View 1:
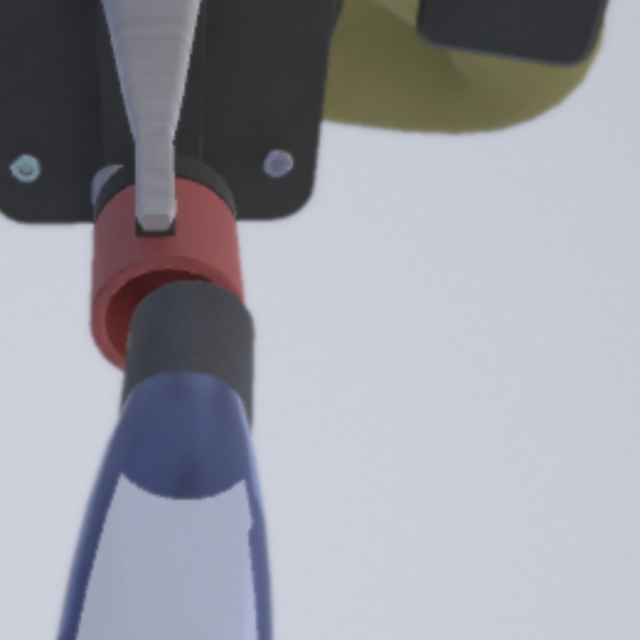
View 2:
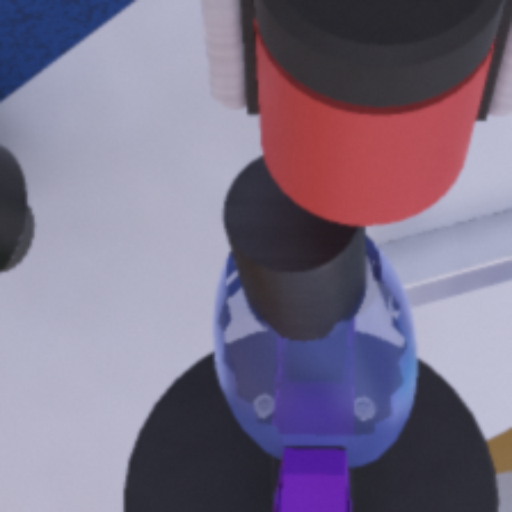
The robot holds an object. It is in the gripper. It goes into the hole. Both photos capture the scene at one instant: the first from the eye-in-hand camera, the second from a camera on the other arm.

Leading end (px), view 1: (192, 327)
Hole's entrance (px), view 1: (167, 324)
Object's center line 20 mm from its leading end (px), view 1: (182, 461)
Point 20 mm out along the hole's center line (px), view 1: (171, 438)
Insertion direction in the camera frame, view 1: [0.01, -0.74, 0.67]
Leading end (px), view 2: (293, 208)
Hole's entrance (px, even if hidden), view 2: (364, 135)
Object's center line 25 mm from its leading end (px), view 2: (308, 301)
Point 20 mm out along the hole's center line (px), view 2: (354, 242)
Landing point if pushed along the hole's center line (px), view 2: (293, 158)
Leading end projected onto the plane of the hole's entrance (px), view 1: (189, 279)
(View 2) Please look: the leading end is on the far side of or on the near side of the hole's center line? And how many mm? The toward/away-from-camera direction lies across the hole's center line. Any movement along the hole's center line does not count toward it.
Near side, 3 mm
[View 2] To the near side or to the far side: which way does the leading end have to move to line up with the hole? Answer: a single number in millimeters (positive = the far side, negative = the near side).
+3
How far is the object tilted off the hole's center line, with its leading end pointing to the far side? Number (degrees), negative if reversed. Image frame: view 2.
-5.0
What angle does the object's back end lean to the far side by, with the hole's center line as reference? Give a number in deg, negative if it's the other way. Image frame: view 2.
+5.0
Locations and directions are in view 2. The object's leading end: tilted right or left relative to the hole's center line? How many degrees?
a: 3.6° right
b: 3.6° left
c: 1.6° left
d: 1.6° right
b
